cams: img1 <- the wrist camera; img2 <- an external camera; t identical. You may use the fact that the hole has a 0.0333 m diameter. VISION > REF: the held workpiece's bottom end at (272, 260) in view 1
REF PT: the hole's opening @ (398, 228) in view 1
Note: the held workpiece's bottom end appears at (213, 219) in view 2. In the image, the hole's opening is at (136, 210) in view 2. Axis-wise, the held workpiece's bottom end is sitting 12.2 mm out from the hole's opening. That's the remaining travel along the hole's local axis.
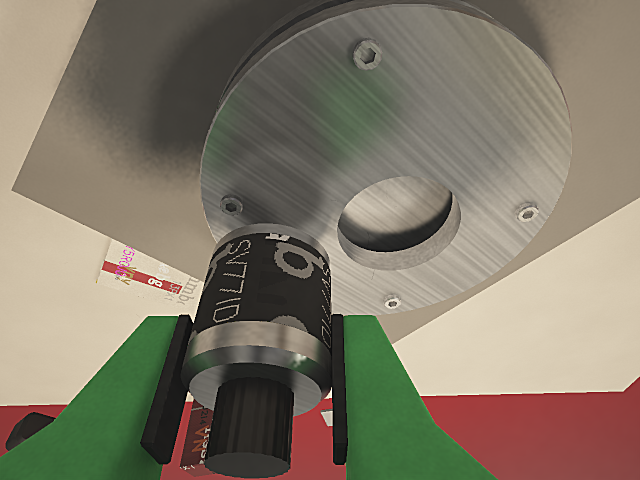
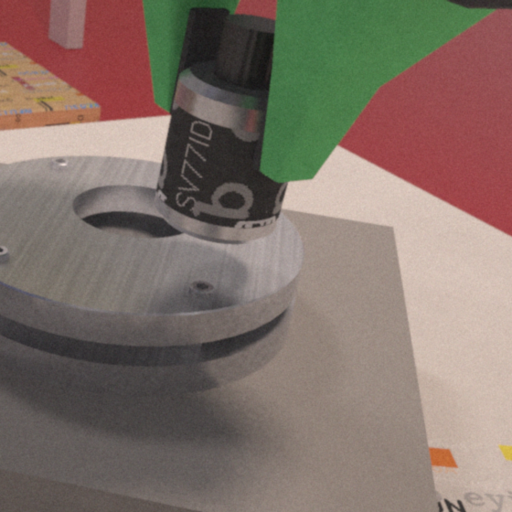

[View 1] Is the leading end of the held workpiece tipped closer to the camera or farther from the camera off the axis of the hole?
closer
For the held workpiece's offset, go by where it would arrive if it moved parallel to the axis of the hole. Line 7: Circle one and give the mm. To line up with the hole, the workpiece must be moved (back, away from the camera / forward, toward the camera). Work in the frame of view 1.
Back, away from the camera, 5 mm
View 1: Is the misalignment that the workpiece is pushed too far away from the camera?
No
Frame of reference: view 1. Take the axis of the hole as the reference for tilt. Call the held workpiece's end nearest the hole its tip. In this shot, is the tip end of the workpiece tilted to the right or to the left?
It's tilted to the right.
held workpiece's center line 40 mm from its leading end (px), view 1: (251, 432)
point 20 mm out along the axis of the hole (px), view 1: (413, 283)
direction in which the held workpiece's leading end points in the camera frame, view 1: [0.01, -0.71, 0.71]
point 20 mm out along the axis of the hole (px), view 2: (144, 137)
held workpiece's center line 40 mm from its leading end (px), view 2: (253, 48)
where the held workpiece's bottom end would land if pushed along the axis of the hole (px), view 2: (205, 266)
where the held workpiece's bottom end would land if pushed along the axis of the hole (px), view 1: (274, 227)
